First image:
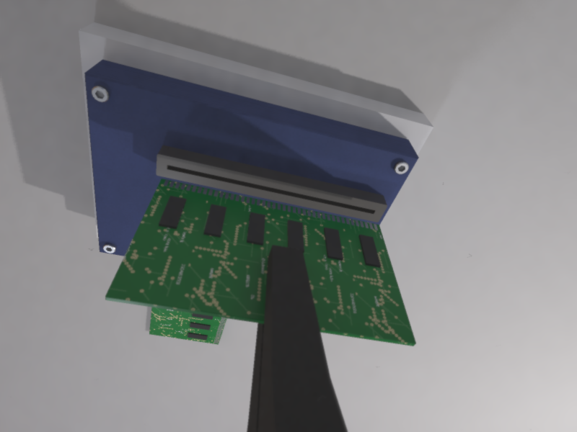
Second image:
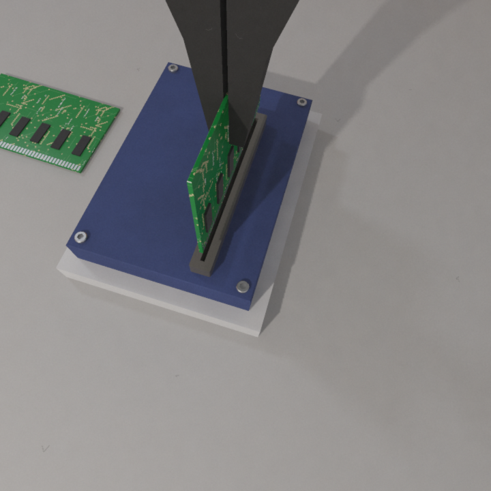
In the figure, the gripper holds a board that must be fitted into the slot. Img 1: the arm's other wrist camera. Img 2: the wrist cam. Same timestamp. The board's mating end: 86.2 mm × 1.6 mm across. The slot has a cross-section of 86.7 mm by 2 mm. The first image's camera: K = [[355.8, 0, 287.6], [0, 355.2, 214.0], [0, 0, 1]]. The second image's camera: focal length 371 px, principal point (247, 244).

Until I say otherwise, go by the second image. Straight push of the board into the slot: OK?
Yes. It's lined up and straight, so guide it straight in.
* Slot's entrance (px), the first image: (276, 190)
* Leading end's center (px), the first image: (275, 204)
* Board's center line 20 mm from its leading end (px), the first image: (274, 239)
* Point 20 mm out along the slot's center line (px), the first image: (275, 223)
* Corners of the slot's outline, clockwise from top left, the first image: (171, 165), (372, 209), (370, 213), (171, 170)
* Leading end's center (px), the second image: (232, 172)
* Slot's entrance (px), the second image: (232, 182)
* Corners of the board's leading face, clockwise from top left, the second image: (255, 108), (258, 109), (204, 249), (201, 248)
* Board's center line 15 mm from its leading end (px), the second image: (232, 151)
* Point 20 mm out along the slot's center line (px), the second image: (232, 157)
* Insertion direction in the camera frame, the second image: [-0.05, 0.41, 0.91]
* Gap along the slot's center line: 8.8 mm
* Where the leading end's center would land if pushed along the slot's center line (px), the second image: (232, 182)
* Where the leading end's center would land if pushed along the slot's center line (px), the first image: (276, 190)
